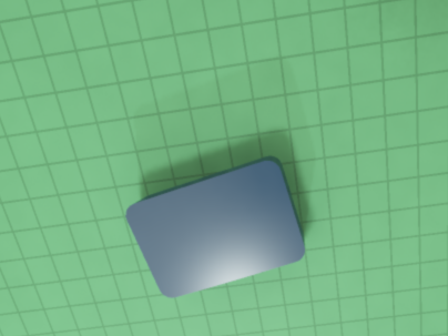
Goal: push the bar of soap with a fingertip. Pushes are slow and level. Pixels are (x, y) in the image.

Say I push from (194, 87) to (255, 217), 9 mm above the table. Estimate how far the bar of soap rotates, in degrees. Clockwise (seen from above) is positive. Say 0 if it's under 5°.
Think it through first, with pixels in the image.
In the image, it goes mostly down.
The center of mass is at (220, 227).
The push's line passes right of the center of mass.
Pushing down, right of the center of mass, turns it clockwise.
Answer: 28
